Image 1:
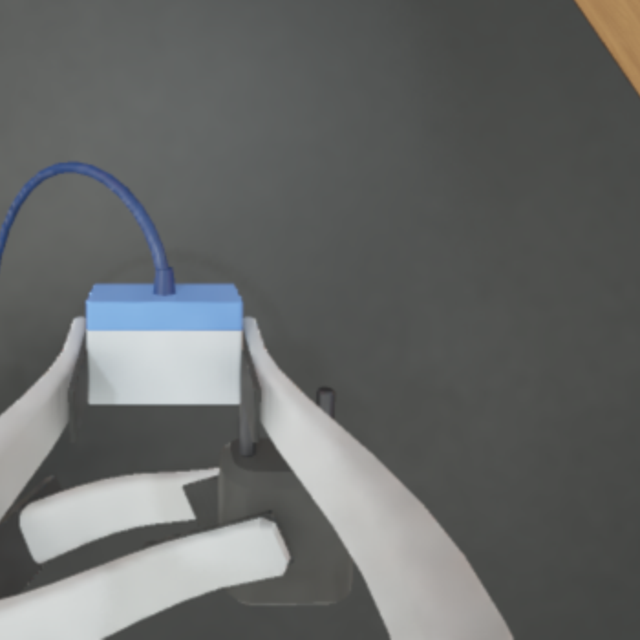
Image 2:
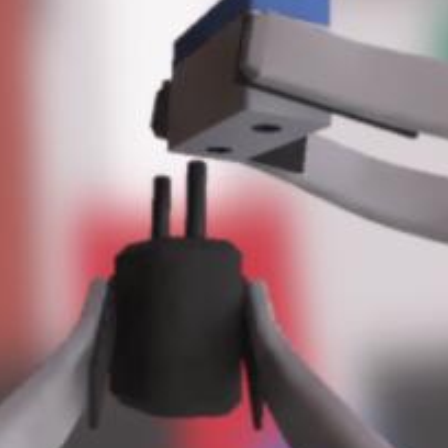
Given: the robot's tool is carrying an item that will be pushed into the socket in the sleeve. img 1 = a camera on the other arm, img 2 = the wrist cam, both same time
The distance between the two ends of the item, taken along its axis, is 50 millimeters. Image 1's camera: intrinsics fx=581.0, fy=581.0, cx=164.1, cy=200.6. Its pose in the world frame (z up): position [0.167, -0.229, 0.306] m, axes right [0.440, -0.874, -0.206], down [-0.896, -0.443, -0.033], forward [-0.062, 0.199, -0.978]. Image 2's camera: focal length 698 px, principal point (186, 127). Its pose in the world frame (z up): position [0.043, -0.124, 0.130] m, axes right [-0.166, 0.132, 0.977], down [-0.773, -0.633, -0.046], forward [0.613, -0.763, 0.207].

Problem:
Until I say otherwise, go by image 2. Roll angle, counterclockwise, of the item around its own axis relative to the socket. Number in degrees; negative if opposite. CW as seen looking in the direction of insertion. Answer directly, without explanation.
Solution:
-1

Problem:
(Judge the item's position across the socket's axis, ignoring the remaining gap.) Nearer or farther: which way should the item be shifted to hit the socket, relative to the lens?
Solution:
Nearer

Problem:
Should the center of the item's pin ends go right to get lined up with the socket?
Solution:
yes

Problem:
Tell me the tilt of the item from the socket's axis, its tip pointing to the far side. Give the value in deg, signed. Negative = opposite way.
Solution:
0

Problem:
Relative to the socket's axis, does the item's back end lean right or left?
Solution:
right

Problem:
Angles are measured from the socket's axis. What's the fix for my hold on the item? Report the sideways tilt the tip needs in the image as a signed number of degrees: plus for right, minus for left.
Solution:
2°

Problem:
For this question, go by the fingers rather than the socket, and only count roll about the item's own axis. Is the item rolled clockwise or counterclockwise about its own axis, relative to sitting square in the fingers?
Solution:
clockwise
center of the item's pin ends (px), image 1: (287, 389)
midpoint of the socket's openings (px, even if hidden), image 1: (164, 388)
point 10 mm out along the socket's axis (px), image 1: (164, 427)
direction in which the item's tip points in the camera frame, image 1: [0.01, -1.00, -0.09]
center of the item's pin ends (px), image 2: (178, 169)
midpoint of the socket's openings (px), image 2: (240, 140)
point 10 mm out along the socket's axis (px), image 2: (239, 193)
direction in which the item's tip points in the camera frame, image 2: [0.02, -0.97, 0.26]
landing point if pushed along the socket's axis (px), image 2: (178, 167)
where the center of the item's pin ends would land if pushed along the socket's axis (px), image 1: (287, 388)
